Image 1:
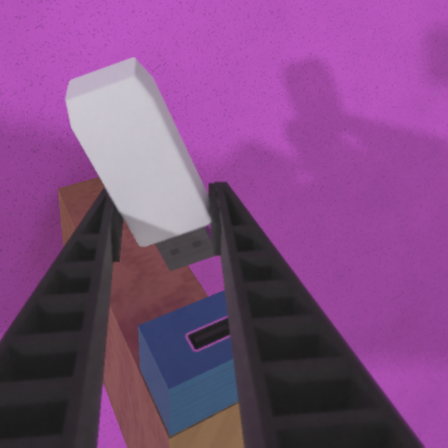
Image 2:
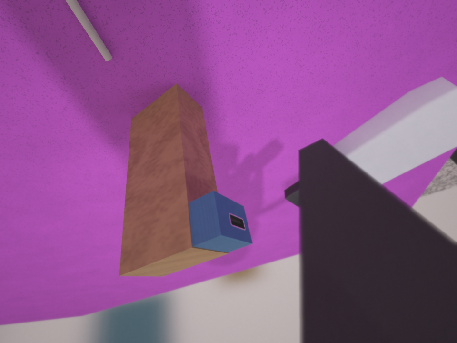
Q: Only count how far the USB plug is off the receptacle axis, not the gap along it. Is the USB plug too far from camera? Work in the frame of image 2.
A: No
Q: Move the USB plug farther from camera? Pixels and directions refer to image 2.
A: Yes
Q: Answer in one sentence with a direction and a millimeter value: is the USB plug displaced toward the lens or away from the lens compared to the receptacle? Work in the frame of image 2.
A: It is displaced 8 mm toward the lens.
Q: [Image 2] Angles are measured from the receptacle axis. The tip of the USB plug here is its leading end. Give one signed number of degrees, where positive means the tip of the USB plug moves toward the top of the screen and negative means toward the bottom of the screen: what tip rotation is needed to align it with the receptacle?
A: 8
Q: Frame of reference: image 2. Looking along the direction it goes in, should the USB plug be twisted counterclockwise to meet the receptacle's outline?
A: Yes.
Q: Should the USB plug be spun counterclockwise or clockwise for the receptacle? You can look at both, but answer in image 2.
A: Counterclockwise
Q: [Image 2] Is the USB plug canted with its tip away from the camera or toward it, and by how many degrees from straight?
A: Tip away from the camera, 20°
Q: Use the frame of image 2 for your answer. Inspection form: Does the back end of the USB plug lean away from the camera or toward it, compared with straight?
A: The back end leans 20° toward the camera.
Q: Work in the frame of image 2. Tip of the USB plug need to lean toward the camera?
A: Yes
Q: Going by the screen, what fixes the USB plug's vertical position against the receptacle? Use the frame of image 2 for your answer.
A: Bring it higher
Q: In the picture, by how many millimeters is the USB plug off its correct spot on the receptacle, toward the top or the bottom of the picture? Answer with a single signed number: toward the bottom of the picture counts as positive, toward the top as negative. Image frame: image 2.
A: +1 mm
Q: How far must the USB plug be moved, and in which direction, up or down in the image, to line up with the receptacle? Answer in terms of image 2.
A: 1 mm up
